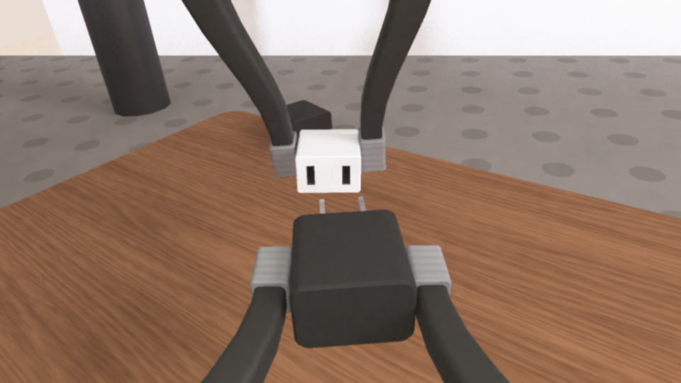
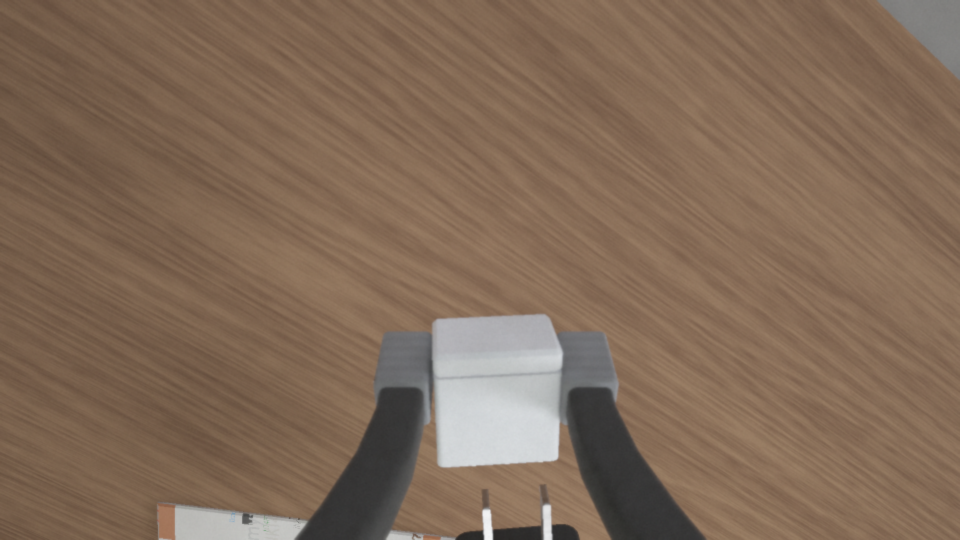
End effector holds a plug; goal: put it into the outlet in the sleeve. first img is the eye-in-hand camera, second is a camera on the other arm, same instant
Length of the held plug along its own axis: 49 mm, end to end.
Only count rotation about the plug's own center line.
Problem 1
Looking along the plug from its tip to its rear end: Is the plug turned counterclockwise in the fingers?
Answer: no

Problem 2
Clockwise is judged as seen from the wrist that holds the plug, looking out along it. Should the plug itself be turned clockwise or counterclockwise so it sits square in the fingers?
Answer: clockwise
